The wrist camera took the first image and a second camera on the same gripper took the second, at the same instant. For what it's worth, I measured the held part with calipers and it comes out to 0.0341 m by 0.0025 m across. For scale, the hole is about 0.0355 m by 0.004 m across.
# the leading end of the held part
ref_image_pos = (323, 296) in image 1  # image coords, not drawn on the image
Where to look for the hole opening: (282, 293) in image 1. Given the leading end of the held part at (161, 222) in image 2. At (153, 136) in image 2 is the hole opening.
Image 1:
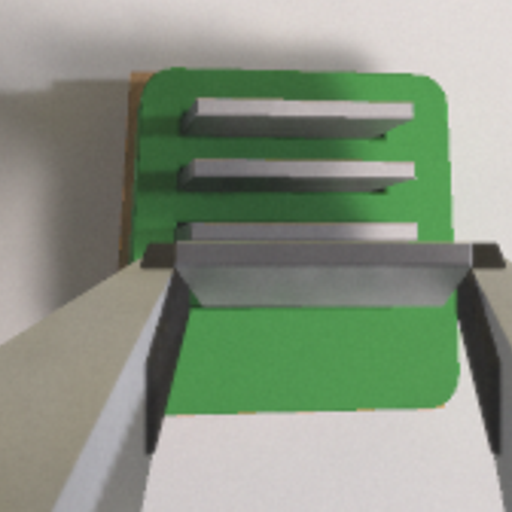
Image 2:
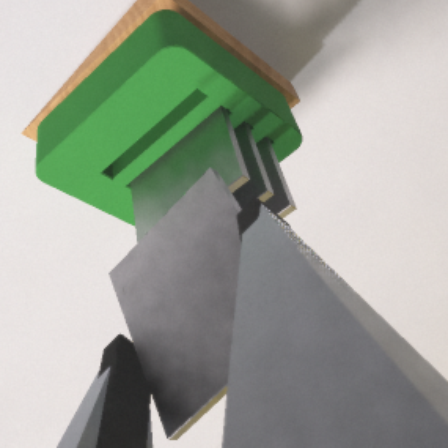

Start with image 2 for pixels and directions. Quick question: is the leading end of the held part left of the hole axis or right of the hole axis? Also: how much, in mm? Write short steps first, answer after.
Leading end at (161, 222), hole at (153, 136)
Gap along the axis ≈ 25.8 mm
Pushed straight in, it lands at (148, 140)
Its miss has a component of 5.4 px left
Scale that way ≈ 3.95 px/mm
Offset = 5.4 / 3.95 = 1.4 mm
So: Left, 1.4 mm

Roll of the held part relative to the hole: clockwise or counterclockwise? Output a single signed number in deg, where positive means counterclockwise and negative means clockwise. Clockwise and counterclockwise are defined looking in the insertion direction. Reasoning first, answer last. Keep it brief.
Across its leading end, its midline runs from (112, 274) to (213, 168)
Matched to the hole, that would run from (113, 274) to (212, 168)
So it's rolled about 1° clockwise
So: -1

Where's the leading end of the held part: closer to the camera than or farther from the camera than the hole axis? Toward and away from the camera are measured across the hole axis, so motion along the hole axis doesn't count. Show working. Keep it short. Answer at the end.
Leading end at (161, 222), hole at (153, 136)
Gap along the axis ≈ 25.8 mm
Pushed straight in, it lands at (148, 140)
Its miss has a component of 3.3 px farther from the camera
Scale that way ≈ 2.84 px/mm
Offset = 3.3 / 2.84 = 1.2 mm
So: Farther

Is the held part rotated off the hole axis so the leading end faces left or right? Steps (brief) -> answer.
Leading end at (161, 222)
30 mm back along its center line: (220, 344)
If it were straight, that would be at (183, 357)
The difference has a component of 38.3 px right
At about 5.54 px/mm, that's 38.3 / 5.54 = 6.9 mm
Its tail end leans asin(6.9 / 30) = 13° that way, so its leading end points left
So: Left

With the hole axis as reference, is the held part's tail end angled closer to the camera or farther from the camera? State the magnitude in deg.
Closer, 1°

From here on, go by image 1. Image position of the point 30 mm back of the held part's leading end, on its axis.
(323, 263)

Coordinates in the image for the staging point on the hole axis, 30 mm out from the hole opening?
(315, 297)

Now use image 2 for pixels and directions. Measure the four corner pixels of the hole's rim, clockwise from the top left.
(101, 173), (197, 89), (208, 97), (113, 179)

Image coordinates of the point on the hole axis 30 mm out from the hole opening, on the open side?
(170, 233)

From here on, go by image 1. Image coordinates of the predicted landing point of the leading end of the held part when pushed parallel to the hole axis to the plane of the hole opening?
(293, 293)

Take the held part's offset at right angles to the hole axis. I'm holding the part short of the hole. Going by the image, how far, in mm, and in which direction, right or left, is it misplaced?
1.8 mm, right
